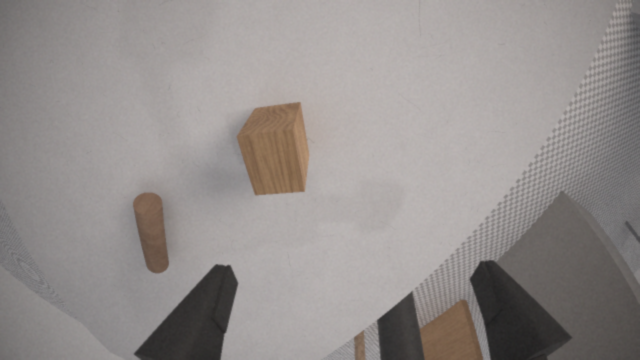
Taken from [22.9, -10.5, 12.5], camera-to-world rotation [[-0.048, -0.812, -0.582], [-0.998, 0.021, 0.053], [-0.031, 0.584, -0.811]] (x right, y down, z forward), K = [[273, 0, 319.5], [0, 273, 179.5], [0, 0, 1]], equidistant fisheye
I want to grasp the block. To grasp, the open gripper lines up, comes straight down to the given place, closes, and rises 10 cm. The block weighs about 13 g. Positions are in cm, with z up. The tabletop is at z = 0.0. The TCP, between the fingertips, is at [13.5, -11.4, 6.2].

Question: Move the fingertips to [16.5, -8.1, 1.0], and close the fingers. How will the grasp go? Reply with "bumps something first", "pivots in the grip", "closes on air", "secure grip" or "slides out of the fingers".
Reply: secure grip

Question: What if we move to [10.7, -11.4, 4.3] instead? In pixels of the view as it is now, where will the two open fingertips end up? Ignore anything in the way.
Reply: [256, 274] and [446, 271]

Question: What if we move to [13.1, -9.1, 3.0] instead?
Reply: [211, 224] and [410, 226]

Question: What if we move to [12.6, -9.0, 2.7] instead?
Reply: [213, 227] and [405, 229]
